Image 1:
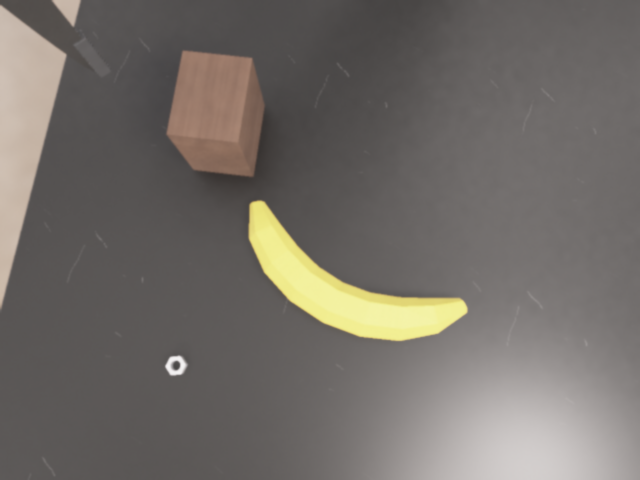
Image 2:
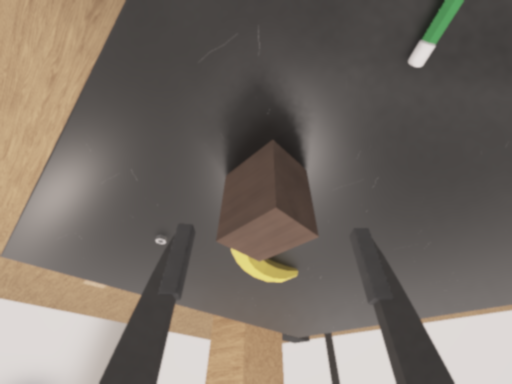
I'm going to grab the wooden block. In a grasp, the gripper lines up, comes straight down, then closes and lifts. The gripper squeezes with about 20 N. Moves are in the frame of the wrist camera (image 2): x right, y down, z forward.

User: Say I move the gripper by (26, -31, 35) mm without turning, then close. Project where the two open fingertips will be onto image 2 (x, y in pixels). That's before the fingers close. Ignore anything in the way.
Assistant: (243, 177) and (366, 180)

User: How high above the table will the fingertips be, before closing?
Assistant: 50 mm

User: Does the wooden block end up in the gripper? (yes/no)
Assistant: no
